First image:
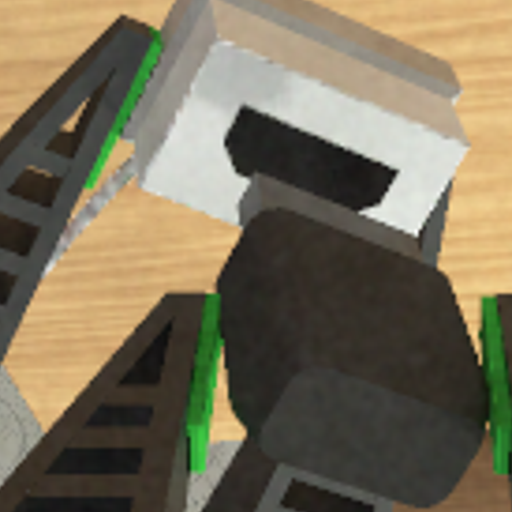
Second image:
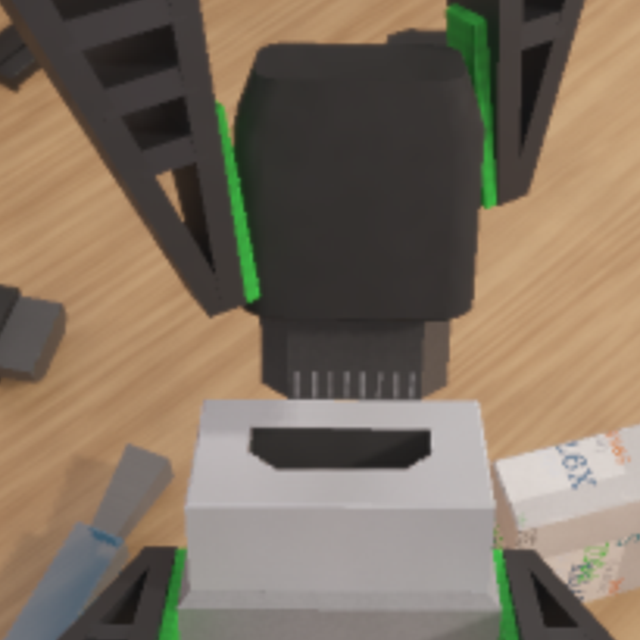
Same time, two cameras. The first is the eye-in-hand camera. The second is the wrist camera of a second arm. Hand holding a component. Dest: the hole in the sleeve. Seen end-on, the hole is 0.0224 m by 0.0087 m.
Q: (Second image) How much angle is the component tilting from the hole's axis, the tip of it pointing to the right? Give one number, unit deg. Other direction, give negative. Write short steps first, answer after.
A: Tip at [354, 382]
30 mm back along its center line: [358, 143]
If it were straight, that would be at [358, 143]
The difference has a component of 0.4 px to the right
At about 9.48 px/mm, that's 0.4 / 9.48 = 0.0 mm
Its rear end leans asin(0.0 / 30) = 0° that way
Answer: 0

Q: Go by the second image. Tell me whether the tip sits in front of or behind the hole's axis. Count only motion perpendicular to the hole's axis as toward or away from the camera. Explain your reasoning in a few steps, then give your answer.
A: The second image: tip at [354, 382], hole at [340, 448]
The first image: tip at [320, 230], hole at [306, 167]
Let g be the gap along the axis, d the offset away from the second image's camera, and s the offset to the right in the second image
s ≈ 1.5 mm
In the second image it looks 7.7 mm out along the axis: 0.81 g + 0.58 d = 7.7
In the first image it looks 7.6 mm out along the axis: 0.49 g - 0.66 d + 0.56 s = 7.6
Solving: g = 11.0 mm, d = -2.1 mm
Answer: in front
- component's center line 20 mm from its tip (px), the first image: [344, 326]
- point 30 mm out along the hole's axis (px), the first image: [339, 302]
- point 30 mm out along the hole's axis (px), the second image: [342, 228]
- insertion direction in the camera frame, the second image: [-0.01, 0.86, 0.51]
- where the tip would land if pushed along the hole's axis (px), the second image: [353, 458]
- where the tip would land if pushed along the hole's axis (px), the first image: [309, 184]
